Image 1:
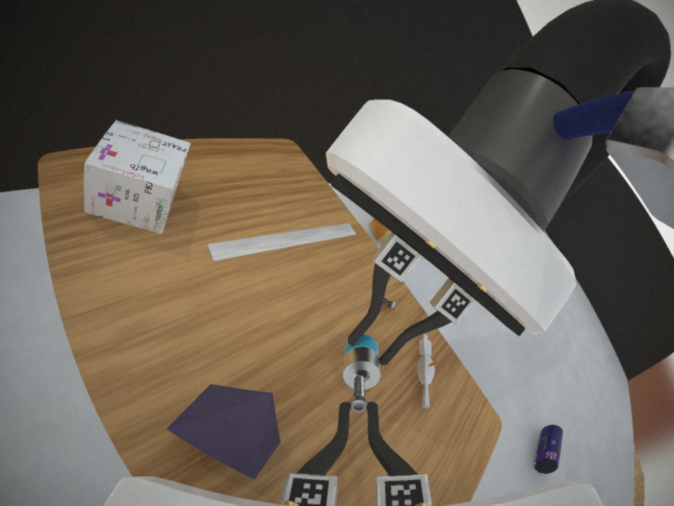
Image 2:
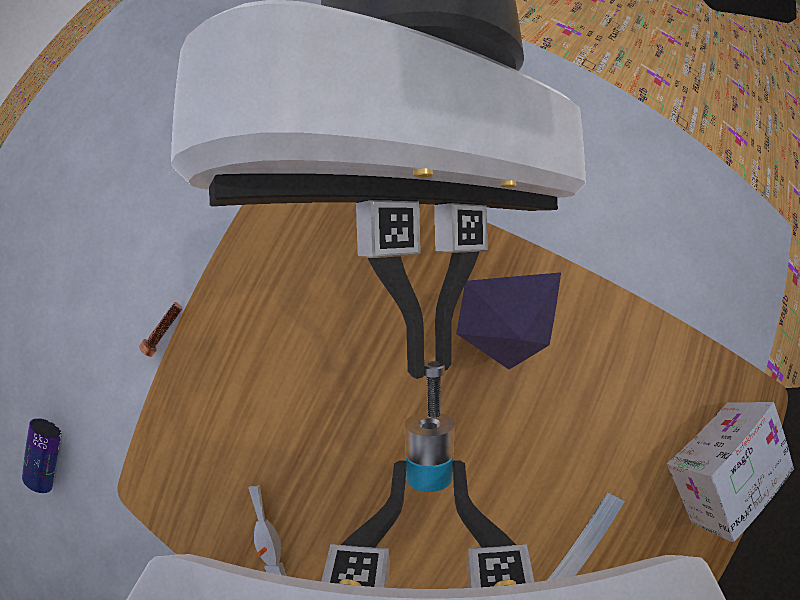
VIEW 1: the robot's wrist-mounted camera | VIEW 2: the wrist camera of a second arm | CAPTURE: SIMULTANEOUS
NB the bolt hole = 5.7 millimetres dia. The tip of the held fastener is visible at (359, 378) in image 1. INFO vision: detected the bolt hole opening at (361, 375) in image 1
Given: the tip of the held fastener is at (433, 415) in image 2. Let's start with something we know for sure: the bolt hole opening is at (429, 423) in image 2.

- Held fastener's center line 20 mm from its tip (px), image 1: (358, 407)
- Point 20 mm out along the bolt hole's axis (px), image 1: (361, 403)
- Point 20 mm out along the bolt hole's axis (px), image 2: (429, 373)
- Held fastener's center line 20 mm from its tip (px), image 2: (433, 364)
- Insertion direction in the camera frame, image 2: [0.03, 0.98, 0.18]
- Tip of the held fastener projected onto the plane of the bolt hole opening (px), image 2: (433, 423)
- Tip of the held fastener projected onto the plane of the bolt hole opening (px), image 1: (359, 374)
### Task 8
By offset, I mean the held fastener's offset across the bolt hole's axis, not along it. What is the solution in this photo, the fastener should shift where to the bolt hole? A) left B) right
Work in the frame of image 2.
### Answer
A
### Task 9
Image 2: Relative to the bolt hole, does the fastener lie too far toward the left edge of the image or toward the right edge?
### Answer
It lies too far toward the right edge.
